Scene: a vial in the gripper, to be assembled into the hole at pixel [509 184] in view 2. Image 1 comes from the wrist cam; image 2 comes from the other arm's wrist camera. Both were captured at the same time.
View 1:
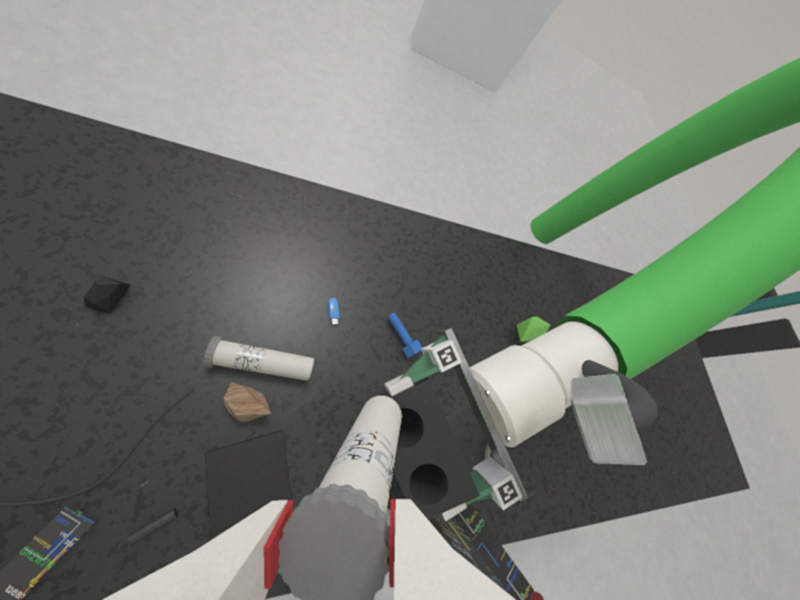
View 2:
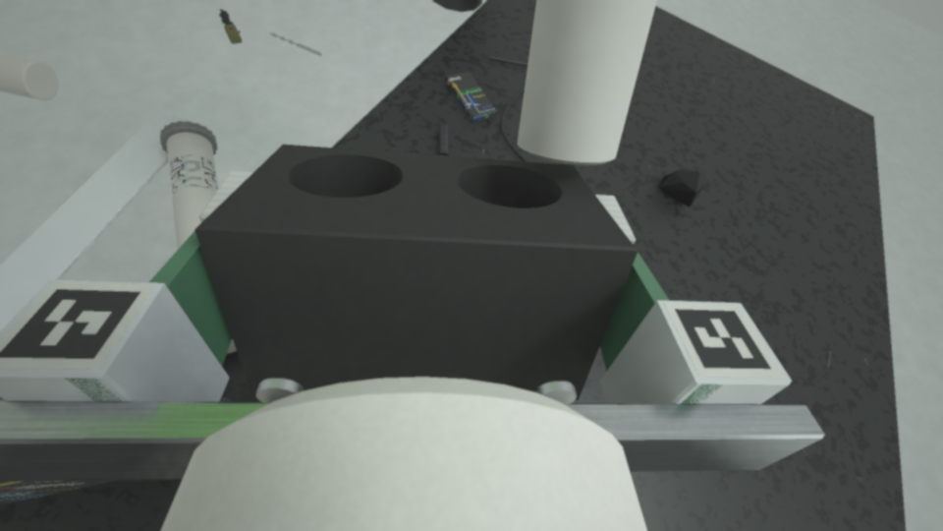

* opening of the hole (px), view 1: (404, 427)
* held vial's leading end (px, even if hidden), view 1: (381, 415)
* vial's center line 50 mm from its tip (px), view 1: (368, 453)
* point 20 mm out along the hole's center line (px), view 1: (404, 440)
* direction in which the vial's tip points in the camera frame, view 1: [0.07, 0.02, 1.00]
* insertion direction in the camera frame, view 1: [0.00, 0.07, 1.00]
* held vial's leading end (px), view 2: (565, 152)
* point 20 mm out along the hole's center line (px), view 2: (523, 102)
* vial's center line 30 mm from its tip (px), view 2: (590, 23)
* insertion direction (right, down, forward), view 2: [-0.10, 0.82, 0.56]
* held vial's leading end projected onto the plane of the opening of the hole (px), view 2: (559, 174)
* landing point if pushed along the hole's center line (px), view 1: (382, 412)

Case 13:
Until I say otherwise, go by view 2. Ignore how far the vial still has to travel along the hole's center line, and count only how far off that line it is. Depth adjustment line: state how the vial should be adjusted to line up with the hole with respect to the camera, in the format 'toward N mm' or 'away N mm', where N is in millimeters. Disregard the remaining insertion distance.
toward 13.7 mm

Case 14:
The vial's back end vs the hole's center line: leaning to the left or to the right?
left

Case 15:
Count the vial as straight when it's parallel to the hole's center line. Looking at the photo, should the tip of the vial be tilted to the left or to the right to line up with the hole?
To the left.

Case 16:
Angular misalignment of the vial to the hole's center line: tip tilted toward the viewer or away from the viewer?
toward

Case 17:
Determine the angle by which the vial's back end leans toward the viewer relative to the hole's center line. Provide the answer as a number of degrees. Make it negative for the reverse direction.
-4

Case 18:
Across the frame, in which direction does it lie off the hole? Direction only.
right

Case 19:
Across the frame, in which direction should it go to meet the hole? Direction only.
left
